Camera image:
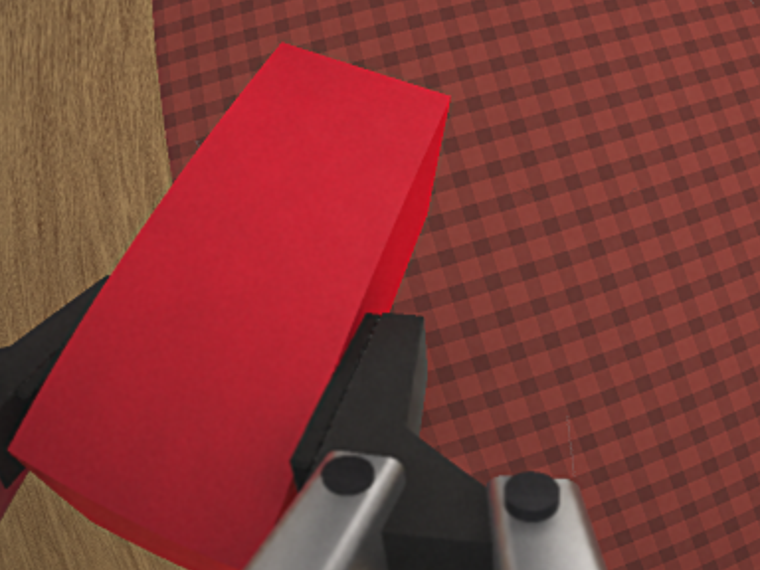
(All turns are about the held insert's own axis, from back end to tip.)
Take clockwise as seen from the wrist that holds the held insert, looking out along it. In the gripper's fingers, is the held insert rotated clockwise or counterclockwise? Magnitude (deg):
14° clockwise
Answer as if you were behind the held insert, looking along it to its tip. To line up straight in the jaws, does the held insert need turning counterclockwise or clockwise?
counterclockwise
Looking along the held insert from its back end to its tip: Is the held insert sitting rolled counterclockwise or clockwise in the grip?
clockwise
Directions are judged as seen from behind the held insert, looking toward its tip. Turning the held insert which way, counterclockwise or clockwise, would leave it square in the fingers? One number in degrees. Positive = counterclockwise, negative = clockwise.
14
